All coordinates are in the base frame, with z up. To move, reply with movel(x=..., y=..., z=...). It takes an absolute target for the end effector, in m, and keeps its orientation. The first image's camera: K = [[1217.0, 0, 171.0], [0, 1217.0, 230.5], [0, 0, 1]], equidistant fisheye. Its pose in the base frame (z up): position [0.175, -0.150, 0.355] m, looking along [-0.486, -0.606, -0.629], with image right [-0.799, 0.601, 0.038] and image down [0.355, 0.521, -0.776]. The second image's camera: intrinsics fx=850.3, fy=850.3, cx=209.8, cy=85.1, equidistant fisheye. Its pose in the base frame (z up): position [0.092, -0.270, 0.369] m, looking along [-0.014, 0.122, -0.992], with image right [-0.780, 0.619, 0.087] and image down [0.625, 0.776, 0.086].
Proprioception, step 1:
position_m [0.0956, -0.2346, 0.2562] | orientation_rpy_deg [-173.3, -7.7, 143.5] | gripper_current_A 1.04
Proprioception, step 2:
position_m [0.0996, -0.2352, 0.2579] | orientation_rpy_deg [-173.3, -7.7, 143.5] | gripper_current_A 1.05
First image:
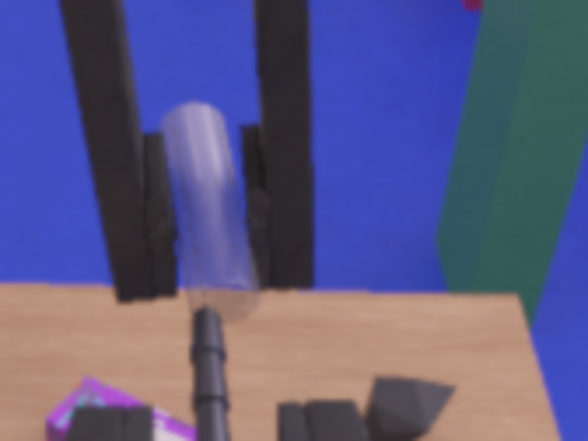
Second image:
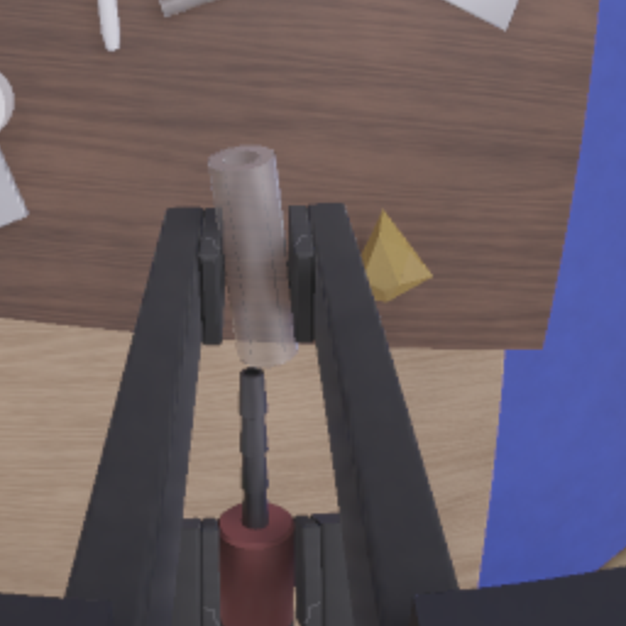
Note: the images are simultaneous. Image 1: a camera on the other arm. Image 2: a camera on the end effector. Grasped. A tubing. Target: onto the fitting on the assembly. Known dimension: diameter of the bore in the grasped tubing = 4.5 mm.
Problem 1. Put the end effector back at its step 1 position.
movel(x=0.0956, y=-0.2346, z=0.2562)

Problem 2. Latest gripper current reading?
1.05 A

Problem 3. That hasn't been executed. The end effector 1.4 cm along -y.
movel(x=0.0996, y=-0.2492, z=0.2579)

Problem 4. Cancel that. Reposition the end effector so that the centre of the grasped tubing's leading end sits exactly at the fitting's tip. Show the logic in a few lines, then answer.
Now at [0.0996, -0.2352, 0.2579]
Move by [0.0034, 0.0008, 0.0005]
x: 0.0996 + 0.0034 = 0.1030
y: -0.2352 + 0.0008 = -0.2344
z: 0.2579 + 0.0005 = 0.2584
So: movel(x=0.1030, y=-0.2344, z=0.2584)
